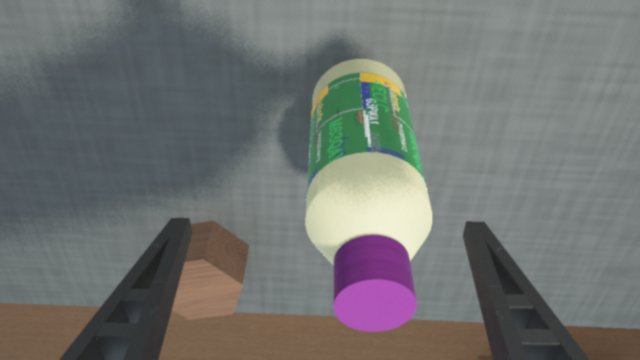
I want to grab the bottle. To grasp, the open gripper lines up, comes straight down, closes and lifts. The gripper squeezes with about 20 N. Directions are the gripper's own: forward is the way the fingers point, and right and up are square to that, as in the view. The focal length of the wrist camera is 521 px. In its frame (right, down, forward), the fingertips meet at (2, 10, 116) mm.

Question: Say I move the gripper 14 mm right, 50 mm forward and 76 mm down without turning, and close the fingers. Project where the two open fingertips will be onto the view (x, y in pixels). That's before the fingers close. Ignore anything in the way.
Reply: (285, 276) and (442, 279)

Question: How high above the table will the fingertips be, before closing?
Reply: 112 mm

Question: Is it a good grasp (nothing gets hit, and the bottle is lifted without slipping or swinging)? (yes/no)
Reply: no
